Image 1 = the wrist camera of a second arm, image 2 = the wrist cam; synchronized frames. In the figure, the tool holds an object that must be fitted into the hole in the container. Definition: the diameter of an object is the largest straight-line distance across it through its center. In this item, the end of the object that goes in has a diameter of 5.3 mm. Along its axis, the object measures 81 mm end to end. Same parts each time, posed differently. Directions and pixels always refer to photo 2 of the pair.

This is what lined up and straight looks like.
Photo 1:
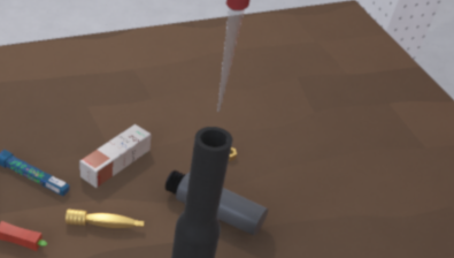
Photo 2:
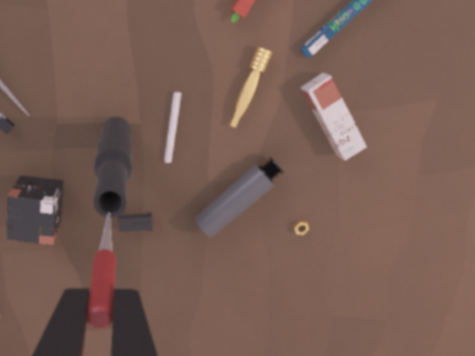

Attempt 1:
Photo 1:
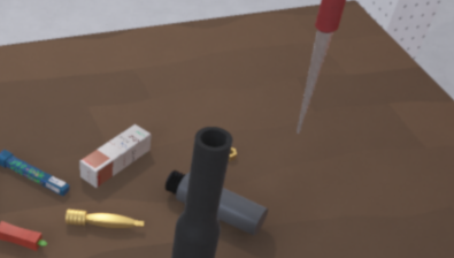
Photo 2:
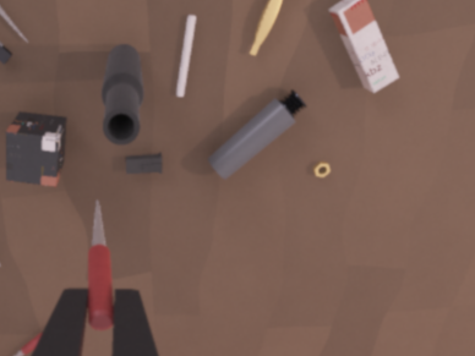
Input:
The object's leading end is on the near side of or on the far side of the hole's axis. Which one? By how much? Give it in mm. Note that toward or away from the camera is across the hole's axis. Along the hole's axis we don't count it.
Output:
Far side, 31 mm
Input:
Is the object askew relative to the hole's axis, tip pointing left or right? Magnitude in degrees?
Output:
Left, 4°
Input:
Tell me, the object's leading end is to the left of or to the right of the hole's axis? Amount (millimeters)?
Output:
Left, 7 mm
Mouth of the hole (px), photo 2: [121, 126]
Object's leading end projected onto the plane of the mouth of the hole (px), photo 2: [98, 194]

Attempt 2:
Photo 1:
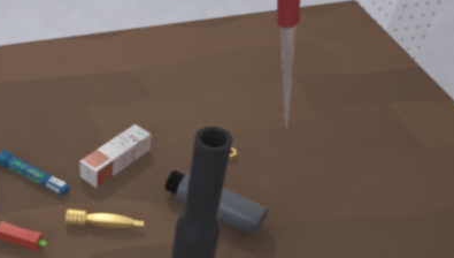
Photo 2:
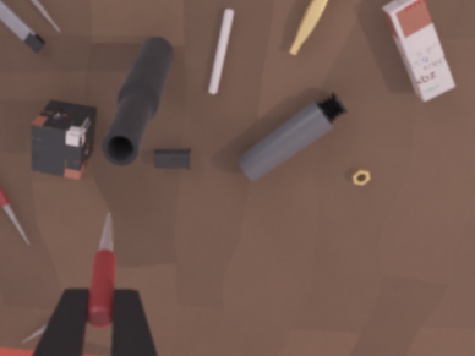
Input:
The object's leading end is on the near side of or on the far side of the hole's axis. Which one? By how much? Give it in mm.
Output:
Far side, 28 mm
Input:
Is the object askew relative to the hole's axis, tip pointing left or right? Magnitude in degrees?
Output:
Left, 5°
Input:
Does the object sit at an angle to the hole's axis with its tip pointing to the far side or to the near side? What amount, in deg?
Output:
Far side, 12°
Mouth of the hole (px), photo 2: [120, 148]
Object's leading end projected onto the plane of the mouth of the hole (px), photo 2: [111, 207]

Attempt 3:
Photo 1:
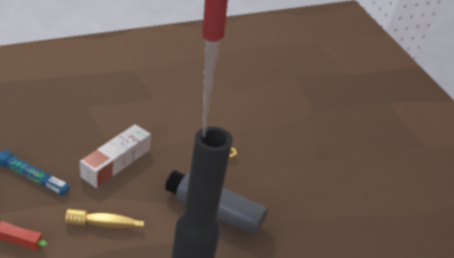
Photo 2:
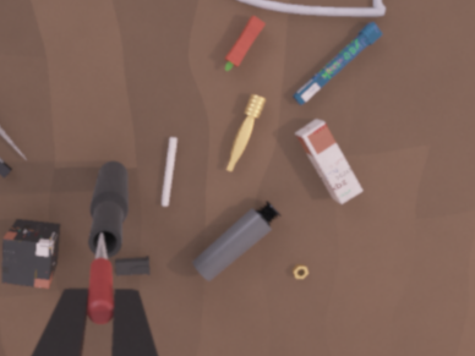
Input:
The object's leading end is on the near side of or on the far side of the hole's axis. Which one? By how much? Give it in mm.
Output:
Near side, 5 mm
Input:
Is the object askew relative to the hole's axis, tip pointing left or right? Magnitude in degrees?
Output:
Left, 2°
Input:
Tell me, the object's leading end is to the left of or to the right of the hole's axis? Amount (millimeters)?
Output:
Left, 2 mm
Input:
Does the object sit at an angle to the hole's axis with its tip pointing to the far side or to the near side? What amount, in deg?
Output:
Far side, 3°
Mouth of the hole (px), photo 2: [105, 242]
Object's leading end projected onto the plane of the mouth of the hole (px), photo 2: [101, 232]

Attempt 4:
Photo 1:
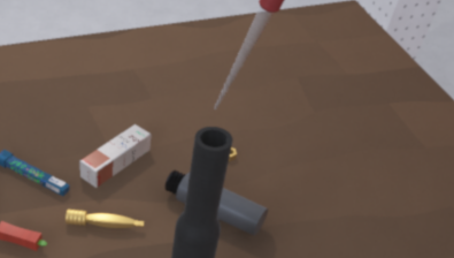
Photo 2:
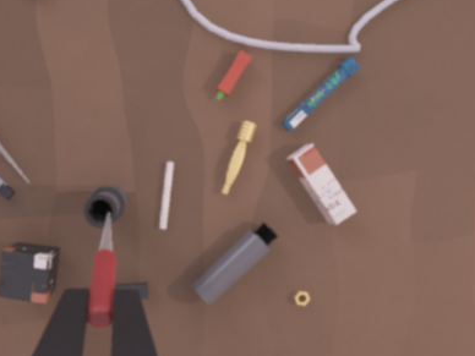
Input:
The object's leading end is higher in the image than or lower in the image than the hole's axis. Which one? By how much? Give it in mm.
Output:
0 mm
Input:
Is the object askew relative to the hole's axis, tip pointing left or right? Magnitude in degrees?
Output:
Left, 1°
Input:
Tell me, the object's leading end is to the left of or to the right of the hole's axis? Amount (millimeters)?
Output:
Right, 4 mm
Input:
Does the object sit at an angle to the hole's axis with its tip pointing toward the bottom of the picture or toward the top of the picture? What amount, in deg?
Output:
Up, 18°
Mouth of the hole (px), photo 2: [100, 211]
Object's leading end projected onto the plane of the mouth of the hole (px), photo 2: [110, 211]
